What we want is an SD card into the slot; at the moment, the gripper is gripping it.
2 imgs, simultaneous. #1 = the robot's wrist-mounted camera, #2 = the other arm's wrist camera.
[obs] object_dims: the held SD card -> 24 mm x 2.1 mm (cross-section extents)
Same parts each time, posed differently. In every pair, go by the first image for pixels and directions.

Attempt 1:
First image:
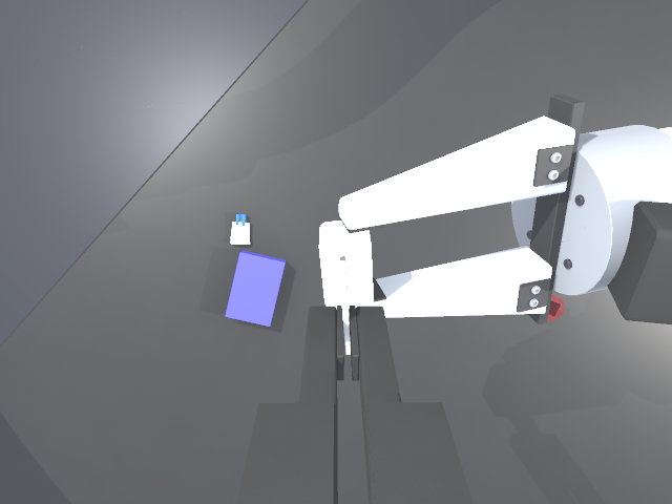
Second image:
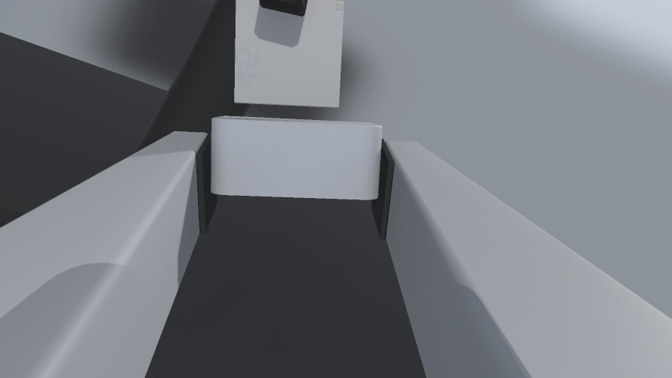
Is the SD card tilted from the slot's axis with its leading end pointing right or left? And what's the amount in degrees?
0 deg
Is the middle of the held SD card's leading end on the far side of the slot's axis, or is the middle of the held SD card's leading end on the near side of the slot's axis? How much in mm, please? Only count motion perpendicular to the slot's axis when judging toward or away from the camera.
0.0 mm
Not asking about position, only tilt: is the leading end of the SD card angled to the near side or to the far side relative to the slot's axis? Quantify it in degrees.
0 deg
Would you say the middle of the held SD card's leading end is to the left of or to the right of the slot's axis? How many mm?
0.0 mm
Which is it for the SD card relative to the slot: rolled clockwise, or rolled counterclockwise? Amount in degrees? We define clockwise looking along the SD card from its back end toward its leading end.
0 deg
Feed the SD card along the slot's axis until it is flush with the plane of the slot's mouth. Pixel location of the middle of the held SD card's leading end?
[344, 280]

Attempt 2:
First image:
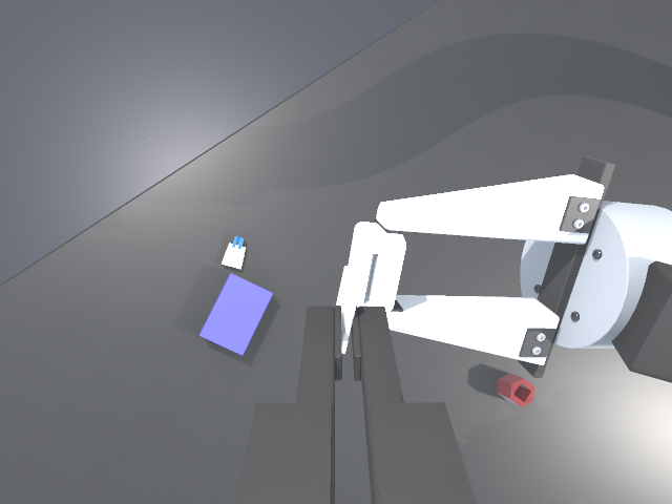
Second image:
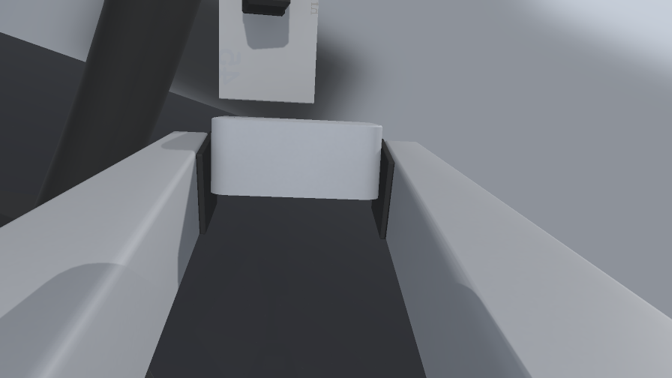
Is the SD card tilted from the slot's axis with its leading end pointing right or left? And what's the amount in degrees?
left, 4 deg
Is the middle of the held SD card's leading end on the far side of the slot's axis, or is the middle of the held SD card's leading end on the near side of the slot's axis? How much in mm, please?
far side, 2.2 mm
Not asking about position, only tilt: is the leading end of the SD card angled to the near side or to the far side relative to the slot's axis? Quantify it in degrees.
near side, 1 deg
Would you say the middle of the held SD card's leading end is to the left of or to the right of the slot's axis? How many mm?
left, 13.4 mm
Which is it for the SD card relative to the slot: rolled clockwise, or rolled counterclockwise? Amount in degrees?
clockwise, 2 deg
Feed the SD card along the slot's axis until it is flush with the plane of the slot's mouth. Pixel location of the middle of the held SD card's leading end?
[341, 286]

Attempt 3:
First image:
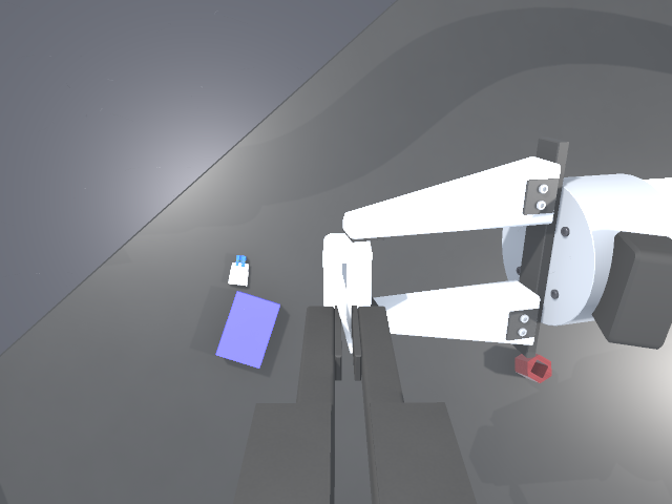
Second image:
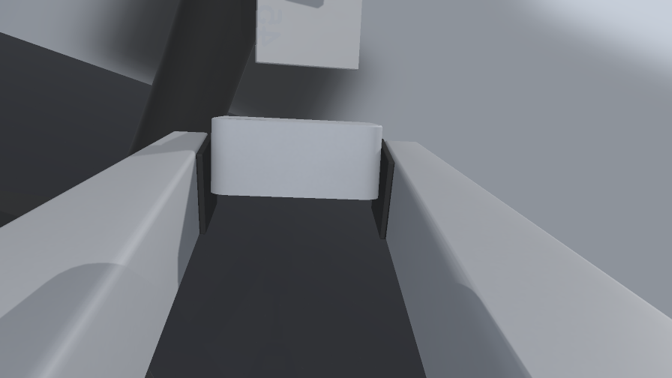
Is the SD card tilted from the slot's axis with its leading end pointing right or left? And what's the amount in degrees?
0 deg
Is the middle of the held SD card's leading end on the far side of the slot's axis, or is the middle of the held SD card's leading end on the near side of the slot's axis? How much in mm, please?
near side, 4.5 mm
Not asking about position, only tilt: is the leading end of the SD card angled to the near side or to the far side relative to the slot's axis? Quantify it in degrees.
0 deg
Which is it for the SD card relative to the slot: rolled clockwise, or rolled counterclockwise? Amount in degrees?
counterclockwise, 14 deg
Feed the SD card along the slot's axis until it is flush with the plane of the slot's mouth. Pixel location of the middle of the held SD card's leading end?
[343, 279]

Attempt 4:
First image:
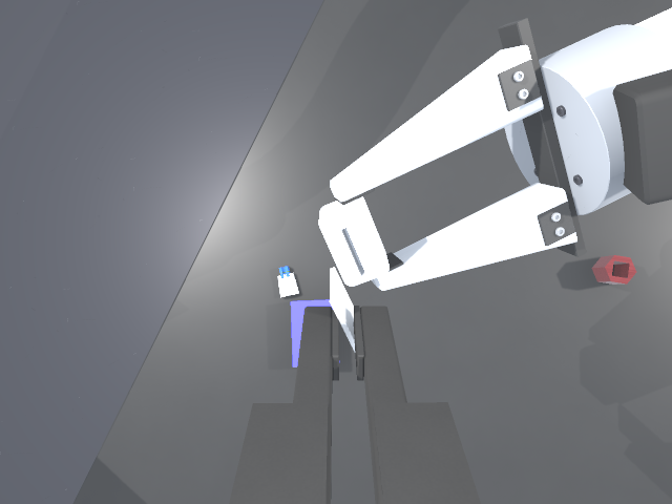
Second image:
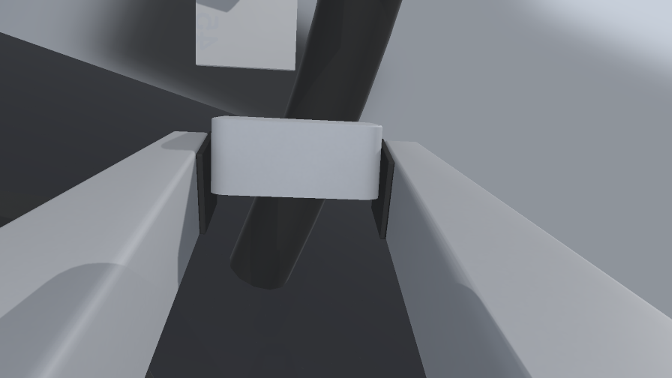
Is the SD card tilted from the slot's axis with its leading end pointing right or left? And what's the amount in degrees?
0 deg
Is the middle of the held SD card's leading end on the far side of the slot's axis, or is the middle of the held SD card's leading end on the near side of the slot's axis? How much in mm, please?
far side, 13.0 mm
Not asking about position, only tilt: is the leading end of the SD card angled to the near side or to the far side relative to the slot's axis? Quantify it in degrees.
0 deg
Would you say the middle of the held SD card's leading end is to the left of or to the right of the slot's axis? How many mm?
left, 5.6 mm
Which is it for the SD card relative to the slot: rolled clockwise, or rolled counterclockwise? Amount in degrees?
counterclockwise, 1 deg
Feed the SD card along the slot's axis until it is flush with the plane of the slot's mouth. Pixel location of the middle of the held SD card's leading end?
[343, 279]

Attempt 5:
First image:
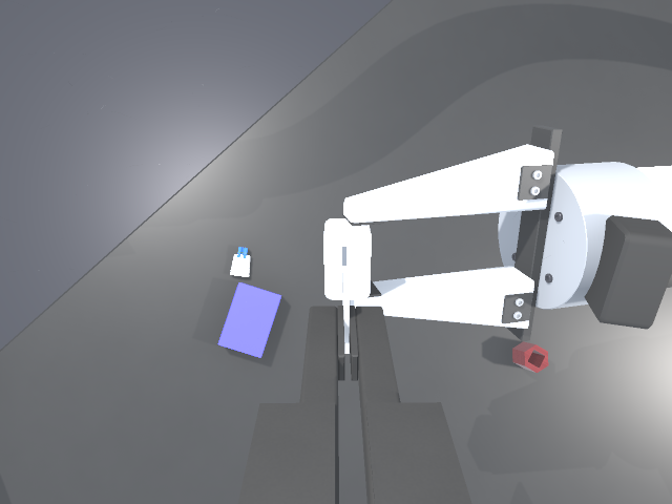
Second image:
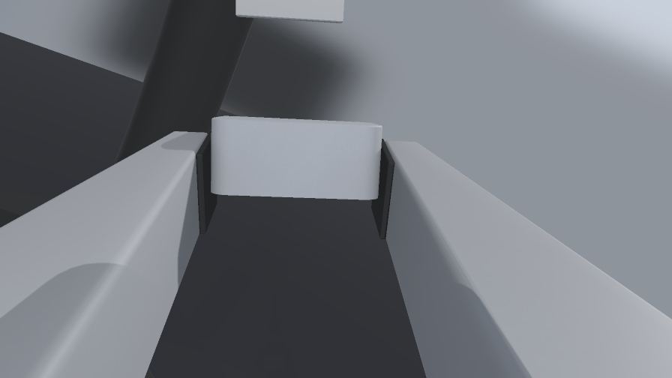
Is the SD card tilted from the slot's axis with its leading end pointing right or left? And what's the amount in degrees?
0 deg
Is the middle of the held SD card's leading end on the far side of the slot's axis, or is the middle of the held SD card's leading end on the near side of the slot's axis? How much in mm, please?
0.0 mm
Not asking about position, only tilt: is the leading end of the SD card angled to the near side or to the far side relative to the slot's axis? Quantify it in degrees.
0 deg
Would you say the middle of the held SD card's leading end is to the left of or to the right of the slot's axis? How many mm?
0.0 mm
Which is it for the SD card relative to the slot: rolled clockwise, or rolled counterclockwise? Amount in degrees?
0 deg
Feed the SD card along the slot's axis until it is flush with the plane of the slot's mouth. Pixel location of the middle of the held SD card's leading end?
[344, 270]
